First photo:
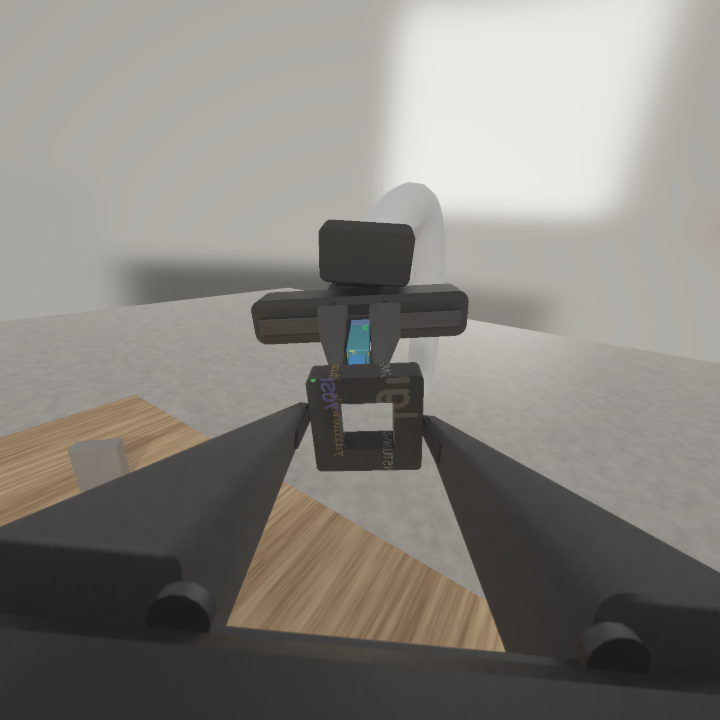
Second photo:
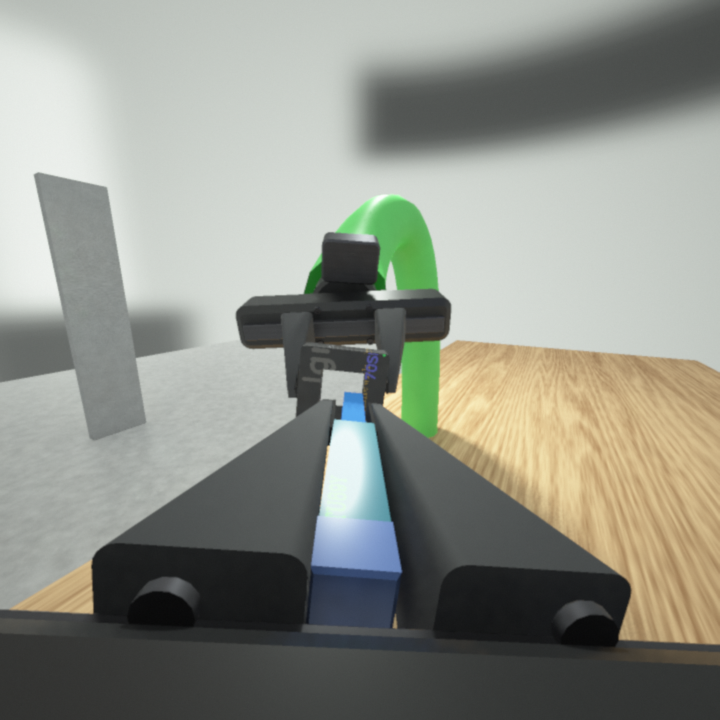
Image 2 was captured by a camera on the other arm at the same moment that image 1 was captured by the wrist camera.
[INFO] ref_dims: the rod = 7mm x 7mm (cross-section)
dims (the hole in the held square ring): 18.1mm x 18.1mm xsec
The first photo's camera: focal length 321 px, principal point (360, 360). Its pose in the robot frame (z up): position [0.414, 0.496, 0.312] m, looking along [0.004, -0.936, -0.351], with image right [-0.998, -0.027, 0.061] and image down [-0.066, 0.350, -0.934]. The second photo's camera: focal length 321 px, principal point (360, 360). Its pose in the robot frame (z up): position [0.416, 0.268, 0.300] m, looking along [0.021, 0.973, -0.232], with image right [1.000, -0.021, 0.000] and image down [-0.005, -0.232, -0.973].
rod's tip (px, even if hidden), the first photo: (355, 398)
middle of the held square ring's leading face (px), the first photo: (367, 409)
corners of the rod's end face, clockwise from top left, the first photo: (349, 394), (360, 393), (360, 403), (350, 403)
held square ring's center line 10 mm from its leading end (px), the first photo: (366, 426)
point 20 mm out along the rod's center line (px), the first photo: (352, 429)
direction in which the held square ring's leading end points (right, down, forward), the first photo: [0.03, -0.40, 0.92]
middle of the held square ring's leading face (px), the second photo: (341, 392)
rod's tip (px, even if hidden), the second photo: (352, 400)
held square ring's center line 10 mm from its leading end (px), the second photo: (342, 386)
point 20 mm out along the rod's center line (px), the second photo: (352, 386)
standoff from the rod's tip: 8.3 mm
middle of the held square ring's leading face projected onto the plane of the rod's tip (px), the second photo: (340, 398)
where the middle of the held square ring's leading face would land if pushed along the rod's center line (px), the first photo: (367, 398)
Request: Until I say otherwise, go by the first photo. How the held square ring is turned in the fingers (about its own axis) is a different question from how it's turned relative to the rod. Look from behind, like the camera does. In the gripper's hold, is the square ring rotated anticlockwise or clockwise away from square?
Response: It's rotated anticlockwise by 9 degrees.
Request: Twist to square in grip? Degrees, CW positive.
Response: +9°
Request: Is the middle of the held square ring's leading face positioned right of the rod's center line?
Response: yes
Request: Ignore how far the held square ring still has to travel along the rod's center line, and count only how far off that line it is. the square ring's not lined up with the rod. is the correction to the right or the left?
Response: to the left
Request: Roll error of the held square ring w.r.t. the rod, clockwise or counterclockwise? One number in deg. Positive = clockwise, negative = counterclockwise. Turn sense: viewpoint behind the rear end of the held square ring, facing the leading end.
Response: 0
